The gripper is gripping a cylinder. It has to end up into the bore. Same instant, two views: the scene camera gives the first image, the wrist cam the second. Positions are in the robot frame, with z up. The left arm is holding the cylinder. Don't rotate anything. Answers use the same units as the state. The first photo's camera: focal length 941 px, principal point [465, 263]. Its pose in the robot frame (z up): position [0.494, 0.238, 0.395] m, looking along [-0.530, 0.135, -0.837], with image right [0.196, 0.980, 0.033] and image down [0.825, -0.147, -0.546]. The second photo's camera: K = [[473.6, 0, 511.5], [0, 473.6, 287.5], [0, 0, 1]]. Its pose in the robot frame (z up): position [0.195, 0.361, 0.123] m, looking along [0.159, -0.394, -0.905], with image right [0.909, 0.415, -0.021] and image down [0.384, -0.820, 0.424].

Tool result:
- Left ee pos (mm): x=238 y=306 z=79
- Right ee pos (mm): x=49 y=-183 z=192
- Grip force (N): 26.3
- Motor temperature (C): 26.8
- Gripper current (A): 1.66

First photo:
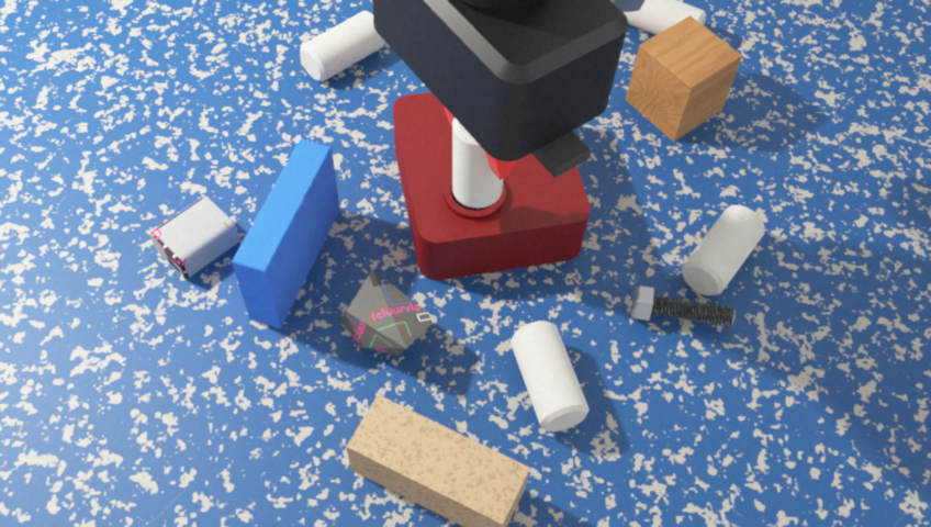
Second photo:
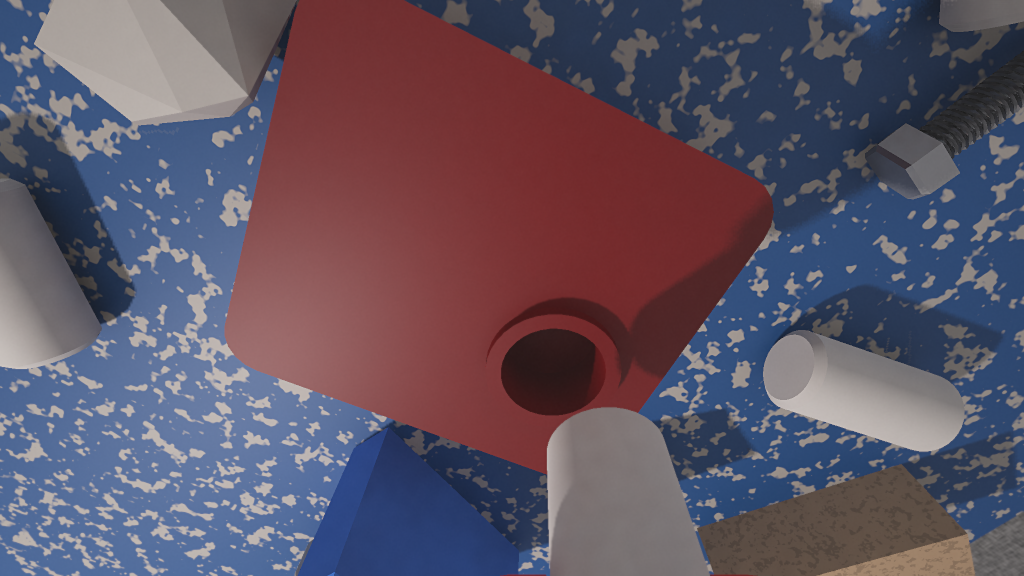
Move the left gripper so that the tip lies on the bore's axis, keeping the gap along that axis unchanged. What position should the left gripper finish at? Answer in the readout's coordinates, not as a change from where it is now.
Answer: x=227 y=308 z=79
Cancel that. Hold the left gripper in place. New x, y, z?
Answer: x=238 y=306 z=79
